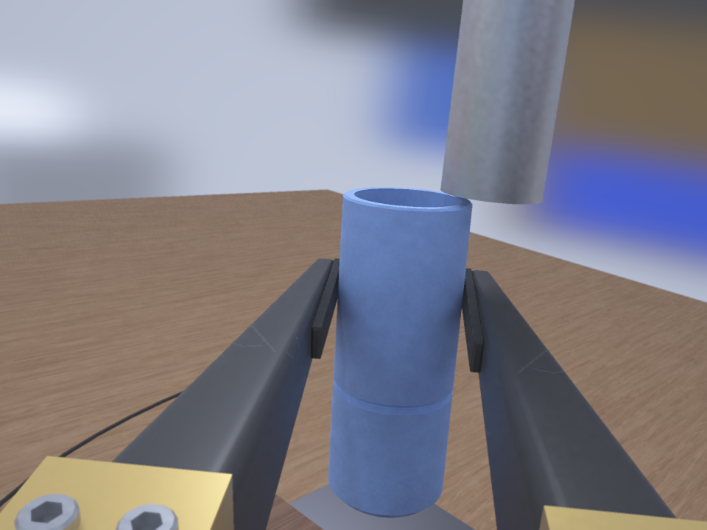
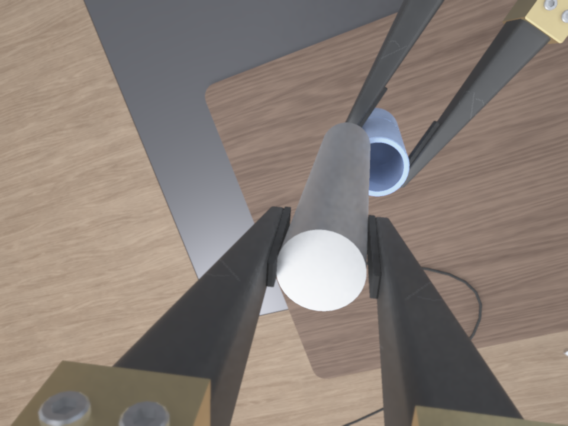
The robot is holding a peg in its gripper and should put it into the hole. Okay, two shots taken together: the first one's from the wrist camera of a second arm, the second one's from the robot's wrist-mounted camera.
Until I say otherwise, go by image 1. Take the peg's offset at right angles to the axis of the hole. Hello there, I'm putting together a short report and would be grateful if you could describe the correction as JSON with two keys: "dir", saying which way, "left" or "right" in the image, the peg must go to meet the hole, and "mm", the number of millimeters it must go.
{"dir": "left", "mm": 15.2}
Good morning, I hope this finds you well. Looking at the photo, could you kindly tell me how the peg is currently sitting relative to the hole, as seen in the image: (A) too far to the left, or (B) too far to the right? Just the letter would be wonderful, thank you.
B
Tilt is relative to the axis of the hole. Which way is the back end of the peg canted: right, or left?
It's canted right.
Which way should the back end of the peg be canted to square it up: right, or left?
It should be canted left.
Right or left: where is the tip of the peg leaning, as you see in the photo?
left
